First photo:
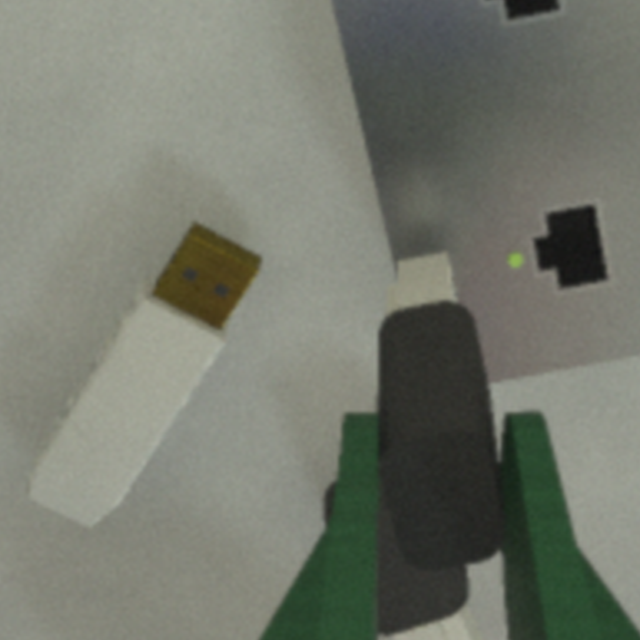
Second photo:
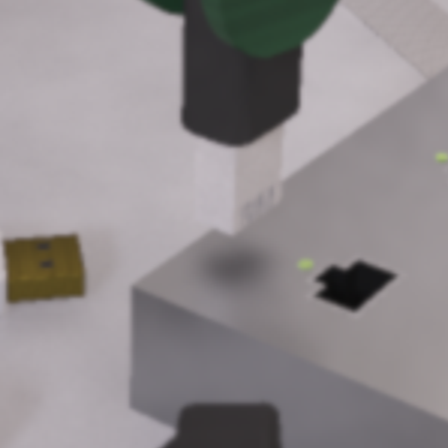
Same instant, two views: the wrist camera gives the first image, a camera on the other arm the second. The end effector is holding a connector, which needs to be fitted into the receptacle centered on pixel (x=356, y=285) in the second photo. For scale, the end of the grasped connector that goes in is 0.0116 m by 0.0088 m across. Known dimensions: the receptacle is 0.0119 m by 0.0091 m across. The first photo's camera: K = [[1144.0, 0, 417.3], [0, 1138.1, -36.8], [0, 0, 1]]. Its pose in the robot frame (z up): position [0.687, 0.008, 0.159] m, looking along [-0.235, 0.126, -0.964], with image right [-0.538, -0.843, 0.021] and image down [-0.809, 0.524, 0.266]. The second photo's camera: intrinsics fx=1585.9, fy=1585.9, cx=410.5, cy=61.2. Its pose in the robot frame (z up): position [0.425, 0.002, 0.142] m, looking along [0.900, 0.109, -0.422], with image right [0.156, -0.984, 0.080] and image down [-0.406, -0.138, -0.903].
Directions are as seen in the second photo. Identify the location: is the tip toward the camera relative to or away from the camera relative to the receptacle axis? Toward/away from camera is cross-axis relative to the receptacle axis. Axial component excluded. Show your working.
The second photo: tip at [237, 212], receptacle at [356, 285]
The first photo: tip at [431, 294], receptacle at [576, 247]
Let g be the gap along the axis, d the offset away from the second photo's camera, and s the offset to the right in the second photo
s ≈ -17.2 mm
In the second photo it looks 9.1 mm out along the axis: 0.84 g + 0.55 d + 0.03 s = 9.1
In the first photo it looks 0.6 mm out along the axis: 0.51 g - 0.77 d - 0.38 s = 0.6
Solving: g = 4.5 mm, d = 10.7 mm
=> away
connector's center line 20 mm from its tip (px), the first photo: [436, 389]
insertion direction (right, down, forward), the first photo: [-0.02, -0.27, 0.96]
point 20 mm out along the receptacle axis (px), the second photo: [366, 158]
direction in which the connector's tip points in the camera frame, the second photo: [-0.08, 0.90, 0.42]
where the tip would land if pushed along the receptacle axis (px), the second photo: [236, 239]
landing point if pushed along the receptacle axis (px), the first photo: [430, 276]

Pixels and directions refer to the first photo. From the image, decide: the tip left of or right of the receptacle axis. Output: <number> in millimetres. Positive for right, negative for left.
-20.2

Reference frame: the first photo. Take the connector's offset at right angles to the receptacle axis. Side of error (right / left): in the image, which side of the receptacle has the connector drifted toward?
Left
